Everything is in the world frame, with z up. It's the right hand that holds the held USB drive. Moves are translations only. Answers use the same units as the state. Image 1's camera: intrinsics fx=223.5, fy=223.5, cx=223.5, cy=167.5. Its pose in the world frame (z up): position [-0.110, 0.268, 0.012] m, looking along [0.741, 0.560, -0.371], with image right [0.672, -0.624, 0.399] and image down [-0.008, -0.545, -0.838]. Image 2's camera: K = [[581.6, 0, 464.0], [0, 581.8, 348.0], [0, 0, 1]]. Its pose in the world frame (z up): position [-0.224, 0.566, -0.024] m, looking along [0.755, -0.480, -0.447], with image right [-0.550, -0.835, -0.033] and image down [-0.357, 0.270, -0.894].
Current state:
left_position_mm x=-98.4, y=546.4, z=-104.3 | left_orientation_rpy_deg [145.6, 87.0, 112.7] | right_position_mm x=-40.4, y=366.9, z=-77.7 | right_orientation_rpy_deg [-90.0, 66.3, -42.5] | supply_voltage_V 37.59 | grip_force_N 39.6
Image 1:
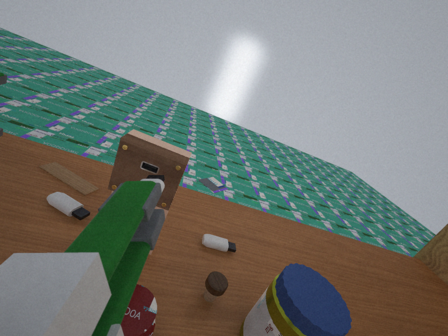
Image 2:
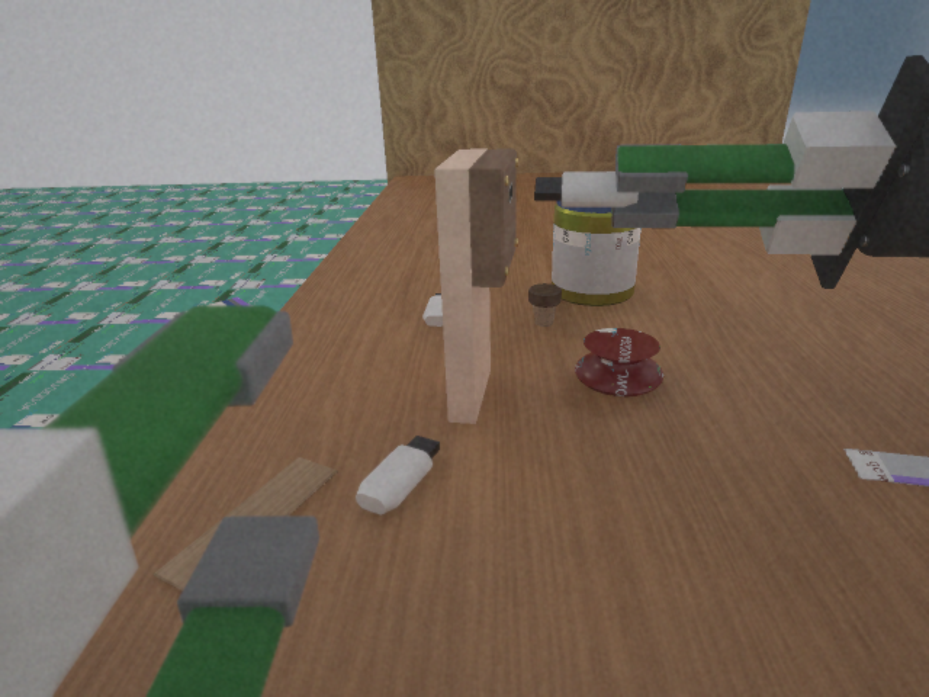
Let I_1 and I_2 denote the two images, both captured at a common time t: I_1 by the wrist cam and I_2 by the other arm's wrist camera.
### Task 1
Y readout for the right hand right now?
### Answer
366.9
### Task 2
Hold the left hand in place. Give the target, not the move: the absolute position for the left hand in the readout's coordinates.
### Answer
x=-98.4, y=546.4, z=-104.3
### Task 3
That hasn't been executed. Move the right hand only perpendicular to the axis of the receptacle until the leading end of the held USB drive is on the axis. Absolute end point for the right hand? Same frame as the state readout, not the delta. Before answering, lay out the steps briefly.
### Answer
Now at x=-40.4, y=366.9, z=-77.7
Move by x=-6.4, y=6.0, z=0.1
x: -40.4 - 6.4 = -46.8
y: 366.9 + 6.0 = 372.9
z: -77.7 + 0.1 = -77.6
So: x=-46.8, y=372.9, z=-77.6
